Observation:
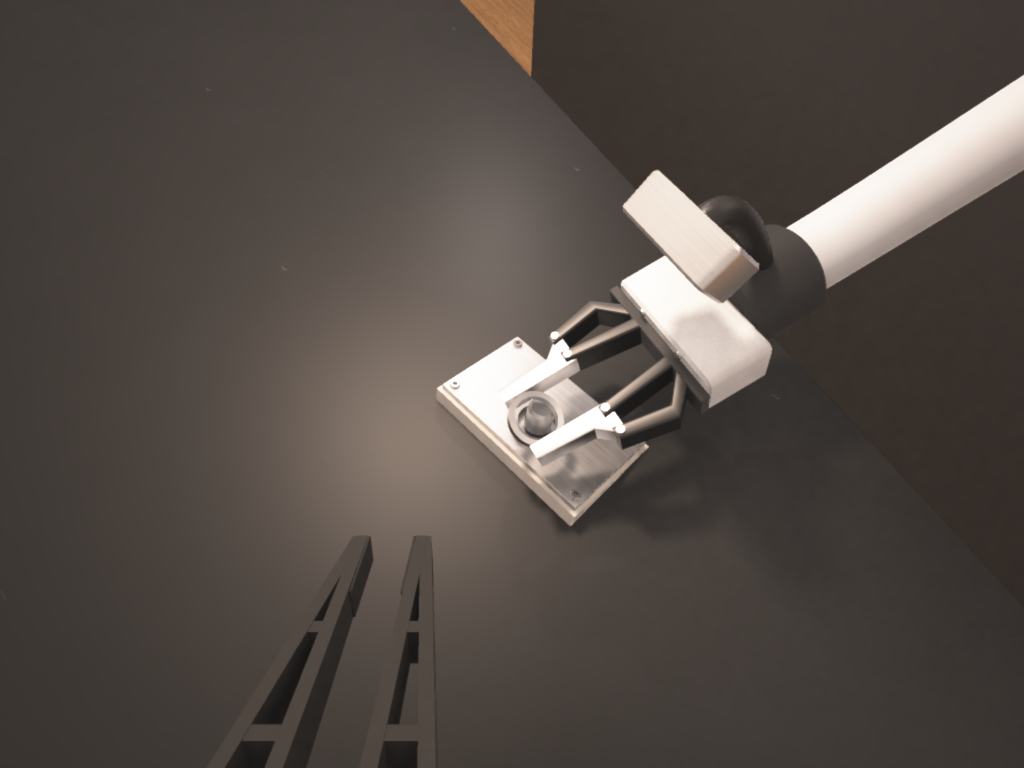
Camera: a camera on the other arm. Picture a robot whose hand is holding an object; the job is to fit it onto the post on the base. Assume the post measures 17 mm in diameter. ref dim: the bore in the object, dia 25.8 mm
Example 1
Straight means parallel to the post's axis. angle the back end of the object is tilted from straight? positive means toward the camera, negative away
+14°

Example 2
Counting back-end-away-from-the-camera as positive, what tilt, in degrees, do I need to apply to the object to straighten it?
14 degrees

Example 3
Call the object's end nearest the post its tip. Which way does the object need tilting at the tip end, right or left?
Right

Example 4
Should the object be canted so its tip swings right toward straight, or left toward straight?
Right

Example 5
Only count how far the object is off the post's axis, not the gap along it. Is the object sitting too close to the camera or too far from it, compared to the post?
Too close

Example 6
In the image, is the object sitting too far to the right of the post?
No
